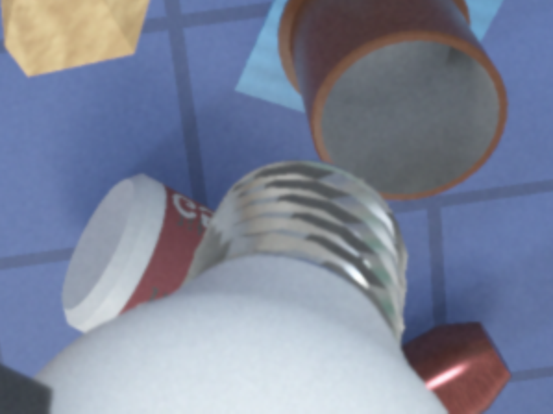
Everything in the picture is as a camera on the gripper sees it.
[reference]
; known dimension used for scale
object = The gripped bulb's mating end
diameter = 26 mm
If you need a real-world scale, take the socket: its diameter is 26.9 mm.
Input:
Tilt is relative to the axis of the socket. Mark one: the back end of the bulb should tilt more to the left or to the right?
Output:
right
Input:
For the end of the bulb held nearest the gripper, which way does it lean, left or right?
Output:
left
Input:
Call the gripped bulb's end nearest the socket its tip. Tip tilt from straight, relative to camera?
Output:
13° away from the camera.
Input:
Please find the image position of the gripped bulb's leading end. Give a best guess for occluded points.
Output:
(307, 244)
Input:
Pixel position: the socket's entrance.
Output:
(410, 120)
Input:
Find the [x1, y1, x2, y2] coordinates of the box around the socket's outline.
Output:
[321, 41, 498, 194]
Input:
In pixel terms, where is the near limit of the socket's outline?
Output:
(388, 45)
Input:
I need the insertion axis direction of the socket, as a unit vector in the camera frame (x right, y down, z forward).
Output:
[-0.03, -0.39, 0.92]
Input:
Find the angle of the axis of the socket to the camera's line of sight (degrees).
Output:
35°
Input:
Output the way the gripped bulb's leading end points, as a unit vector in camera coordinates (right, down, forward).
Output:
[0.23, -0.24, 0.94]
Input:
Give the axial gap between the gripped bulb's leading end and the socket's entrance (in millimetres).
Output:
23 mm
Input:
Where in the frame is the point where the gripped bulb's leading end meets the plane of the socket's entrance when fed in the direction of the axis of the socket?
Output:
(286, 147)
